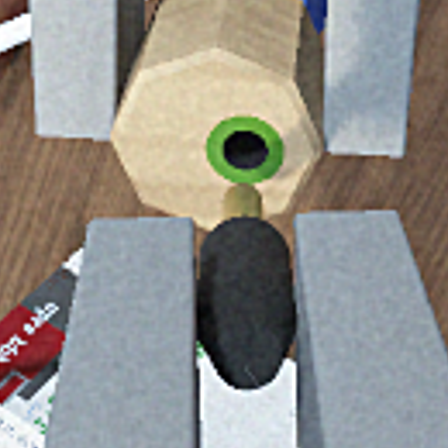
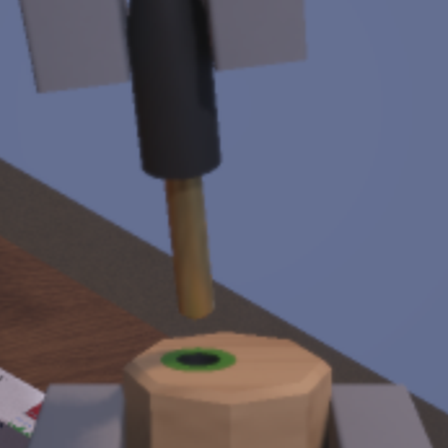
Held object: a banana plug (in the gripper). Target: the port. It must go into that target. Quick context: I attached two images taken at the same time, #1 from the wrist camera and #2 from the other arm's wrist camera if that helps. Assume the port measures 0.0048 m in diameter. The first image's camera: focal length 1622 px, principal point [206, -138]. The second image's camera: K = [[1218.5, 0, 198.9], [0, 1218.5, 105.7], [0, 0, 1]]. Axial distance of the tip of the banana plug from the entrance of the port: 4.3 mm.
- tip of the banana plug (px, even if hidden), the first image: [242, 200]
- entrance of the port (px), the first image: [245, 150]
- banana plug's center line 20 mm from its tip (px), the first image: [244, 268]
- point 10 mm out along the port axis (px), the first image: [236, 204]
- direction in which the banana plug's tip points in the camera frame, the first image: [0.01, -0.10, 1.00]
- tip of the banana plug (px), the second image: [196, 312]
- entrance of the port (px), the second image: [198, 359]
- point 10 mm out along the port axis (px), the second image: [198, 267]
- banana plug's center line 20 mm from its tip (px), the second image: [179, 144]
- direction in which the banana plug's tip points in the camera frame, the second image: [0.09, 0.92, 0.38]
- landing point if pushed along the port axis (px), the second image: [196, 350]
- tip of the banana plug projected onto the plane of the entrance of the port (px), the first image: [246, 177]
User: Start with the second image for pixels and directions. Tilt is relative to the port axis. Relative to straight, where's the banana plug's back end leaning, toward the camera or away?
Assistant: It's leaning toward the camera.
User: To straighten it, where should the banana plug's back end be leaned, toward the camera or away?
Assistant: It should be leaned away from the camera.
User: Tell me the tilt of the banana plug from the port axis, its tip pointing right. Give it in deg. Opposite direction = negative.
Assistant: 5
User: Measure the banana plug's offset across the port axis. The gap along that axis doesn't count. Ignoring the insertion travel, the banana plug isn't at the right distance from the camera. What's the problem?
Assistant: It's too far from the camera.
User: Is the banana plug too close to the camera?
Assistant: No.
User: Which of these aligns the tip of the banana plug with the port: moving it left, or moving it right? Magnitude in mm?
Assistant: 0.2 mm right
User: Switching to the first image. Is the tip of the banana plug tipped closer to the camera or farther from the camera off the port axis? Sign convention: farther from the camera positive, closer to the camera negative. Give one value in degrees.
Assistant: 17
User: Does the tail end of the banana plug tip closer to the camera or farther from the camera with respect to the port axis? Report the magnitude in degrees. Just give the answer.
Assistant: 17° closer
